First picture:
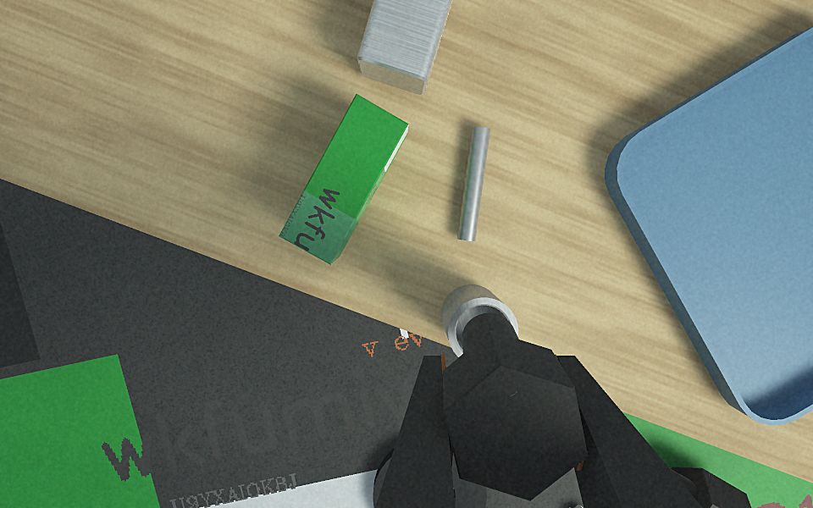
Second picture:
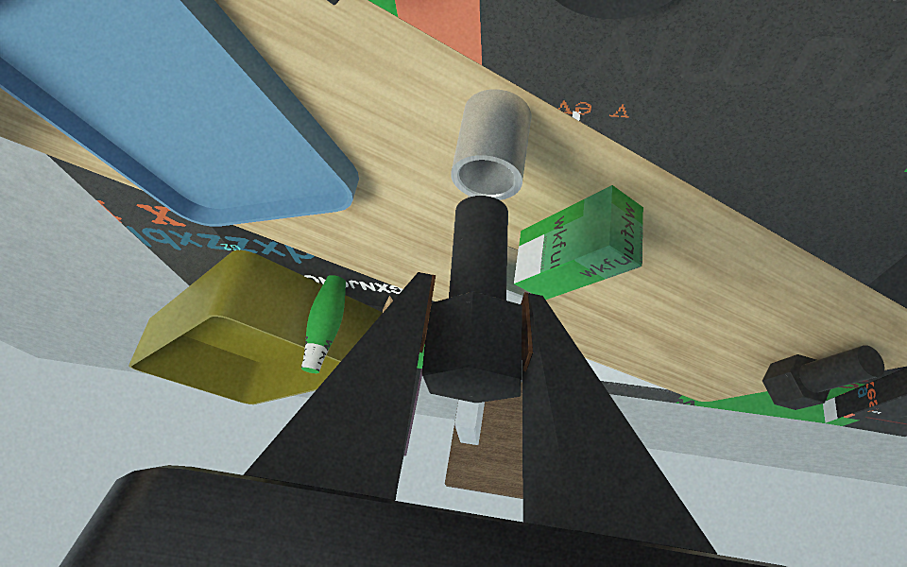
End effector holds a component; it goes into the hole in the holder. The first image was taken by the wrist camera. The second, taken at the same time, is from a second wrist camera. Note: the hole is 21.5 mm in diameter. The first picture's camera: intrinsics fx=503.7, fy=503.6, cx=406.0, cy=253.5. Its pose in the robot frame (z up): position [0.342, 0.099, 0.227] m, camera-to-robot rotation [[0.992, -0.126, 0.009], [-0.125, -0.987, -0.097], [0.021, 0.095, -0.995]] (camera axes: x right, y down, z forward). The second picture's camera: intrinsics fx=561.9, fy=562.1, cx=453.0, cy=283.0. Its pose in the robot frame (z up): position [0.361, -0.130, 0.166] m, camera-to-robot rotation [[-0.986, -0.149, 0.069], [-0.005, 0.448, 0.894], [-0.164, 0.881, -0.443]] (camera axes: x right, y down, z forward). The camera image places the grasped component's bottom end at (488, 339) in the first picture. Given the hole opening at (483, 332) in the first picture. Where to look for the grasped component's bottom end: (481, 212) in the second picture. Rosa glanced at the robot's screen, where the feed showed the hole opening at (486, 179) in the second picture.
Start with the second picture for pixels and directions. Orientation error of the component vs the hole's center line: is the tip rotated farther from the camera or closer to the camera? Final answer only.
Farther

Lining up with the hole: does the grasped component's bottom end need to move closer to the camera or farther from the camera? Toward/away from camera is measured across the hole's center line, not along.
Closer

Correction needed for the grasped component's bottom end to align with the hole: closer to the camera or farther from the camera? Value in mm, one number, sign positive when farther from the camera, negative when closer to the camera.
-1.2

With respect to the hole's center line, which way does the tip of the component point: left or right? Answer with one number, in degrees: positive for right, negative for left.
-5

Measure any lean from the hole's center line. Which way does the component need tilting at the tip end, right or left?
Right

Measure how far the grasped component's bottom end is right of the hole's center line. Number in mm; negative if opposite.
0.4
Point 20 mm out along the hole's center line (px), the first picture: (493, 346)
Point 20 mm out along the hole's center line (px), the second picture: (478, 222)
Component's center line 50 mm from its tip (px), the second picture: (475, 333)
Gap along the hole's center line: 14.4 mm
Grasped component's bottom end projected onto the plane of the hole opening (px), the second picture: (487, 181)
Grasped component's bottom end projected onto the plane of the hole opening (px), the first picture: (482, 329)
